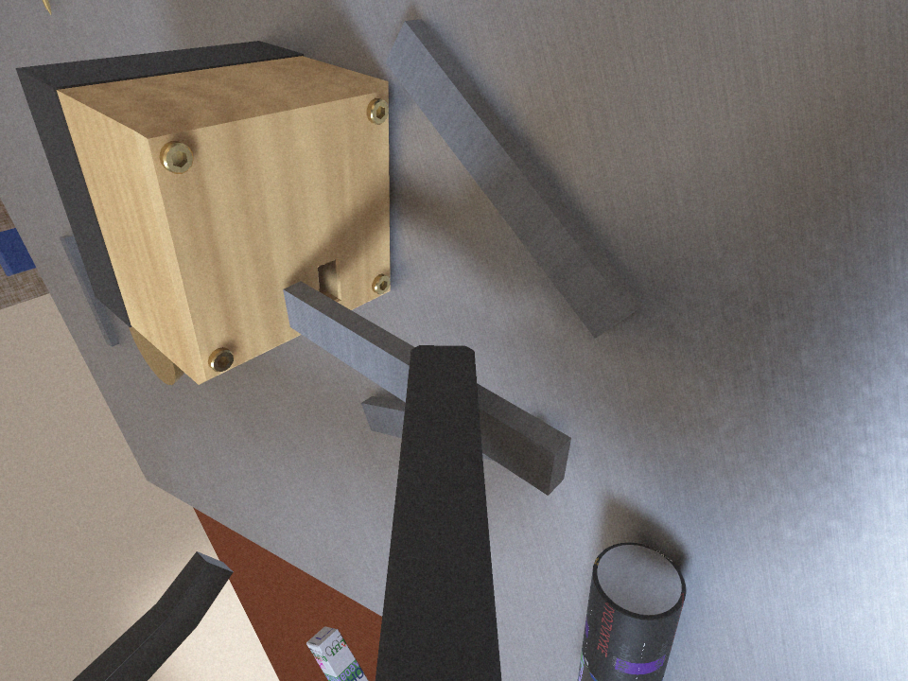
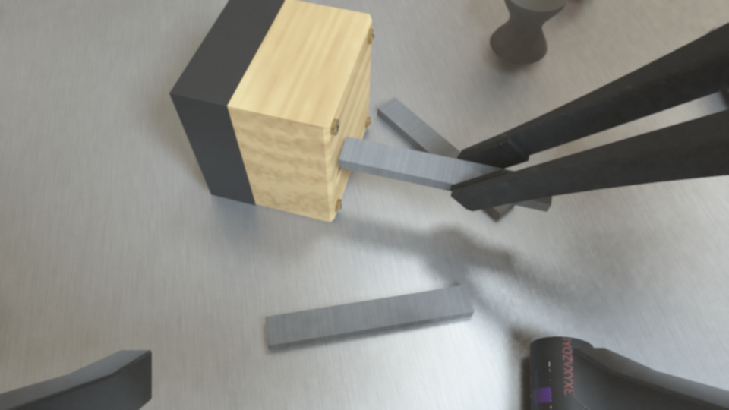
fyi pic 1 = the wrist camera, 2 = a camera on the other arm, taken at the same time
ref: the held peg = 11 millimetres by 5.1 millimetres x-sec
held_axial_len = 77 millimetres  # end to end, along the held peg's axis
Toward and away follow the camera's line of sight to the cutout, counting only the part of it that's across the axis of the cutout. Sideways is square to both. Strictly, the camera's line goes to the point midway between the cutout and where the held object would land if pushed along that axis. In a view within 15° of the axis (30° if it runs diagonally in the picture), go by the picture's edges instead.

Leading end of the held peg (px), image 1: (295, 304)
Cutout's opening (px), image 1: (329, 284)
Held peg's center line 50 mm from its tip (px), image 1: (447, 398)
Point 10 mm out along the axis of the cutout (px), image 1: (355, 299)
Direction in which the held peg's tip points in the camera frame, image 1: [-0.75, -0.41, 0.52]
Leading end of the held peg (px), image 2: (343, 151)
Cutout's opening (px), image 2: (340, 168)
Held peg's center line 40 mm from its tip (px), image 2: (448, 174)
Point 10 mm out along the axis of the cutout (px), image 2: (365, 174)
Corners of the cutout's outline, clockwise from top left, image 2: (344, 152), (344, 161), (336, 184), (336, 175)
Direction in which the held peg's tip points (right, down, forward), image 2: [-0.97, -0.22, 0.12]
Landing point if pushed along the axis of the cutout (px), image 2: (339, 150)
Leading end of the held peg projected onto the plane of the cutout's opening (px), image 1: (292, 302)

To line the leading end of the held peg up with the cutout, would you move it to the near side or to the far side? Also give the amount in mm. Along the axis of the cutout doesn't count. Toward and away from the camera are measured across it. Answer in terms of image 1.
Far side, 7.6 mm

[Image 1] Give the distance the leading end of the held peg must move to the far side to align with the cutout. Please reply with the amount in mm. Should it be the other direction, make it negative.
7.6

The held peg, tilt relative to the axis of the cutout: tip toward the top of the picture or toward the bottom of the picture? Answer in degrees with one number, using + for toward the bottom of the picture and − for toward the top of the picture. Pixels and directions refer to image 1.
1

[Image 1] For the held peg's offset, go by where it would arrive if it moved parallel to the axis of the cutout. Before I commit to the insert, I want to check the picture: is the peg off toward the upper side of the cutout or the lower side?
It's off toward the lower side in the picture.

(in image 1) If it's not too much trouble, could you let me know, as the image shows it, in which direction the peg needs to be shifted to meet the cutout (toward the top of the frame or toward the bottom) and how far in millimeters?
Toward the top of the frame, 8.8 mm

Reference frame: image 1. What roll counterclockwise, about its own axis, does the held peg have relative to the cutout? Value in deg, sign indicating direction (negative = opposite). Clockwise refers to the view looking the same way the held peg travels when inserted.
3

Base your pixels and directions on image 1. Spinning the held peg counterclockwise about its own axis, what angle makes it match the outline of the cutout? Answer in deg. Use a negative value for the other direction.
-3

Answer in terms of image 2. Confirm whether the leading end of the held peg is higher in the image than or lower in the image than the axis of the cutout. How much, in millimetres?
Higher, 6.5 mm

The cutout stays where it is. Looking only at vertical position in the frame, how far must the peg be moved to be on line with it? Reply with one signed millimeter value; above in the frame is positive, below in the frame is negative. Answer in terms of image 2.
-6.5 mm
